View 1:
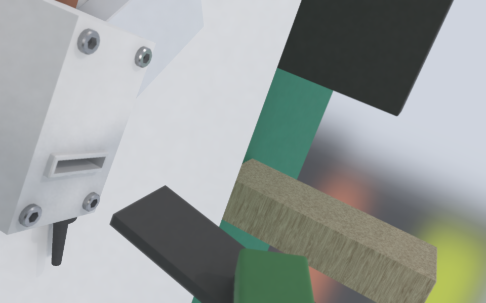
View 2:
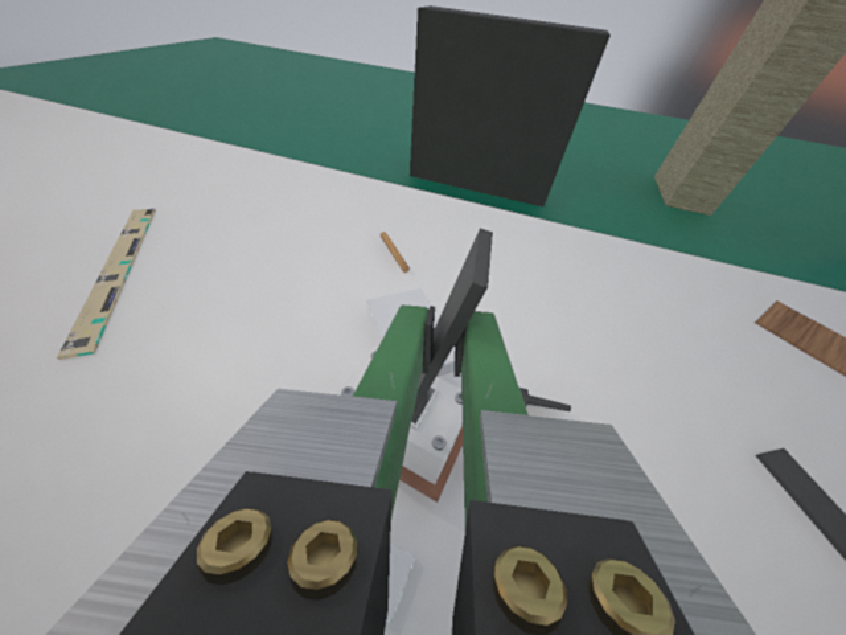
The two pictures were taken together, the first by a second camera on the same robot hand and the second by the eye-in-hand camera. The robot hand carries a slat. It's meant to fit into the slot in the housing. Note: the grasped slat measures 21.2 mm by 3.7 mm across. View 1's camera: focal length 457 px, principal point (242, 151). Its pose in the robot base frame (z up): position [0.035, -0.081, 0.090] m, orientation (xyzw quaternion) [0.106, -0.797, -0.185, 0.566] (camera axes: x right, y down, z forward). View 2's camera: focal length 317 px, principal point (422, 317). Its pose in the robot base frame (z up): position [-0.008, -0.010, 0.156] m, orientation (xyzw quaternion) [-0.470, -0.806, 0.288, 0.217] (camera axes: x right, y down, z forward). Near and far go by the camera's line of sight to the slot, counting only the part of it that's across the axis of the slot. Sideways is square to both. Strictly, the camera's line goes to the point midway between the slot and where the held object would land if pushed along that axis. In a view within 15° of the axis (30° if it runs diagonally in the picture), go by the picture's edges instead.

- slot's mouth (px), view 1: (81, 164)
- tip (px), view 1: (138, 203)
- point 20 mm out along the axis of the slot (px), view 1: (133, 193)
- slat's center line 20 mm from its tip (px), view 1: (194, 248)
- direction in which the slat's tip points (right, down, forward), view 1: [-0.79, -0.56, 0.26]
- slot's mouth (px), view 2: (422, 404)
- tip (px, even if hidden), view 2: (416, 388)
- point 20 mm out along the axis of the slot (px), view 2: (425, 384)
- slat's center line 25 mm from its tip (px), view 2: (431, 359)
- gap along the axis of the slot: 26.4 mm
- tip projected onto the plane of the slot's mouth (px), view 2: (413, 415)
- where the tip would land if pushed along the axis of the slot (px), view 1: (66, 162)
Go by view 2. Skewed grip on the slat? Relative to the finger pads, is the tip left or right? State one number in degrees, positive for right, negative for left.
-13.3
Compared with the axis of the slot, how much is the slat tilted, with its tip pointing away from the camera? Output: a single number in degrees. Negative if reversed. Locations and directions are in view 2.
3.5
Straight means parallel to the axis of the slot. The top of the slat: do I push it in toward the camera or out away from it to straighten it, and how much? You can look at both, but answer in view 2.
Out away from the camera, 3.5 degrees
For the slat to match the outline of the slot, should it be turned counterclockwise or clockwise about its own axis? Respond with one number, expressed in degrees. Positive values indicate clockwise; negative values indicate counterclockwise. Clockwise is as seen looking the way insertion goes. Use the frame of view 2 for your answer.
17.3
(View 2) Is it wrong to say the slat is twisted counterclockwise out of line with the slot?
No
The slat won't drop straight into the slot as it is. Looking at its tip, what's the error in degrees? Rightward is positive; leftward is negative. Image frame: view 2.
-9.1°
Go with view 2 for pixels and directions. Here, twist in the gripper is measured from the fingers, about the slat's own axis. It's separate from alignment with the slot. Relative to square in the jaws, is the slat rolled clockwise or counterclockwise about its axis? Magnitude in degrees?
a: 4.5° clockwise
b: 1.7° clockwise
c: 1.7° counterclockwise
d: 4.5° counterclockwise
a
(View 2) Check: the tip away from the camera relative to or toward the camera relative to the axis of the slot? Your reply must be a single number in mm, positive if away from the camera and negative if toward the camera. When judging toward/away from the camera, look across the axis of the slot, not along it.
-6.4
